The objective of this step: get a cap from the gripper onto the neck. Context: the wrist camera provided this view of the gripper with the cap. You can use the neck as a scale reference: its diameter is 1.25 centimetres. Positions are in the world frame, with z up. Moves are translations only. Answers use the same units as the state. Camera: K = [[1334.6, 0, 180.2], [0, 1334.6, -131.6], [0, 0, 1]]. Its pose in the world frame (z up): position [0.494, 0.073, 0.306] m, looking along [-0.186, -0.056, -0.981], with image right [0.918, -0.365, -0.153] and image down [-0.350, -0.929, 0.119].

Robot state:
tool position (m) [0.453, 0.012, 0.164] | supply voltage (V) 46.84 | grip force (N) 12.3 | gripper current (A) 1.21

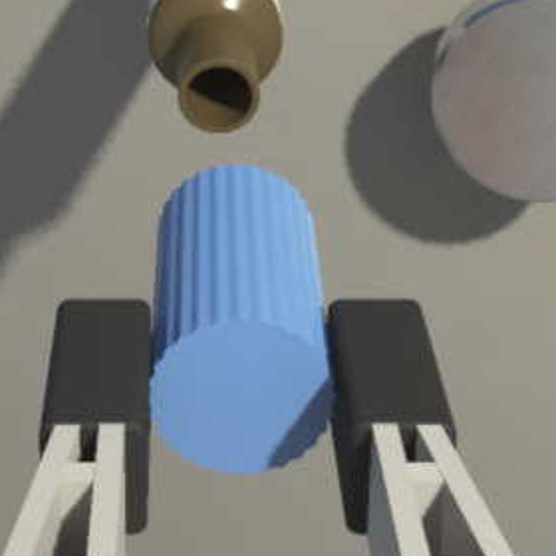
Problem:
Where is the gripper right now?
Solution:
[0.453, 0.012, 0.164]
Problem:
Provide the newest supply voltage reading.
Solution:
46.84 V
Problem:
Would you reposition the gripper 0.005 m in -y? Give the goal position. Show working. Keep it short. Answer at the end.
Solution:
Now at [0.453, 0.012, 0.164]
Move by [0.000, -0.005, 0.000]
x: 0.453 + 0.000 = 0.453
y: 0.012 - 0.005 = 0.007
z: 0.164 + 0.000 = 0.164
So: [0.453, 0.007, 0.164]
